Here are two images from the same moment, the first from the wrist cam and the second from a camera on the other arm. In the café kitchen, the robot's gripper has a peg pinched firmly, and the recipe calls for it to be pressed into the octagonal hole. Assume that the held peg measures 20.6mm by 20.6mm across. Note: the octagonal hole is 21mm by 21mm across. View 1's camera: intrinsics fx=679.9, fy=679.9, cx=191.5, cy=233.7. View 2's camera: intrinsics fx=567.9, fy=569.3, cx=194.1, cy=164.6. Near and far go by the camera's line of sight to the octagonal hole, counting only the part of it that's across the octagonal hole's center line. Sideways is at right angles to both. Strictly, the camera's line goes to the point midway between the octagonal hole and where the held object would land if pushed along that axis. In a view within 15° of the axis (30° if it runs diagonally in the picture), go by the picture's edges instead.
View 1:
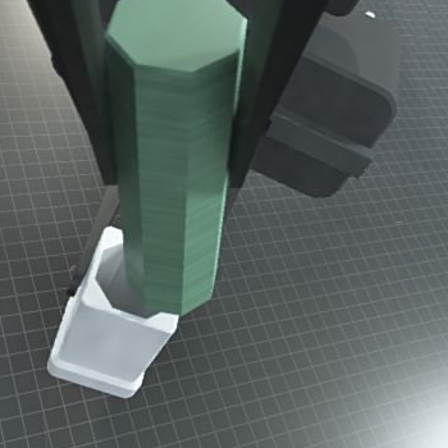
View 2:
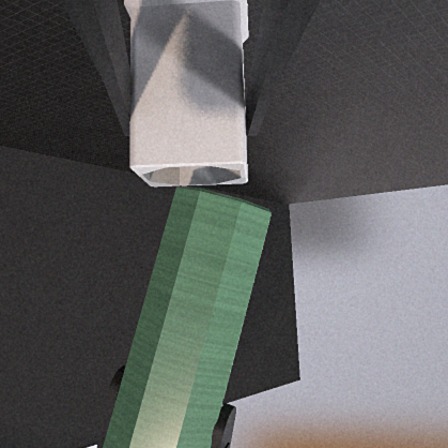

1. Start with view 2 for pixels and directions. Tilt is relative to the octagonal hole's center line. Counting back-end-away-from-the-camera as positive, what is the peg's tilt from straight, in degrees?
3.6 degrees
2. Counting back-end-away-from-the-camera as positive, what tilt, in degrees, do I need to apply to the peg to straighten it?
-3.6 degrees
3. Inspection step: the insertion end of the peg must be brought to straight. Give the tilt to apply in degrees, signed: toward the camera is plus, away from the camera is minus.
-3.6°
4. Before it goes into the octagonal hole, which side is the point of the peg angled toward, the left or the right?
It's angled toward the right.
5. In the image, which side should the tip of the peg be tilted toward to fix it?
Left
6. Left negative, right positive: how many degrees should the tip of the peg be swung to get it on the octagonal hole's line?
-16.6°
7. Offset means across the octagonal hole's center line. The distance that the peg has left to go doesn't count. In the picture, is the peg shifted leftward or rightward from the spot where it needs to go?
It's shifted rightward.
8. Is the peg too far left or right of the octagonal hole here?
right
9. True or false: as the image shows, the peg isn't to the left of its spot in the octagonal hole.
True
